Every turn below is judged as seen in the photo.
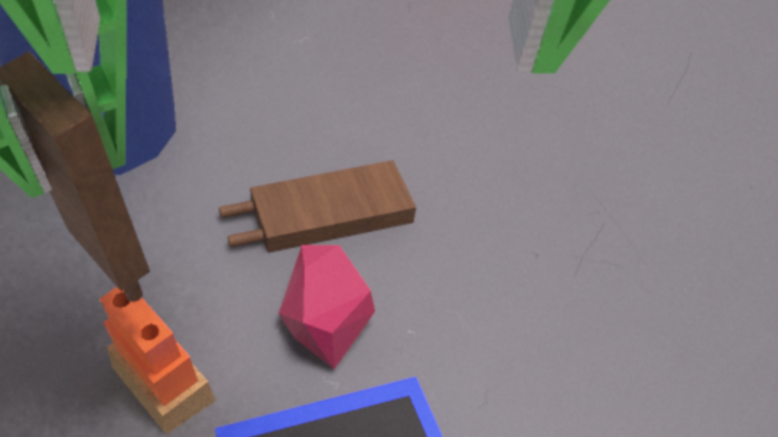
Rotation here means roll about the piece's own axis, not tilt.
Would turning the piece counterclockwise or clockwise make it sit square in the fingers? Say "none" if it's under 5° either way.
Clockwise
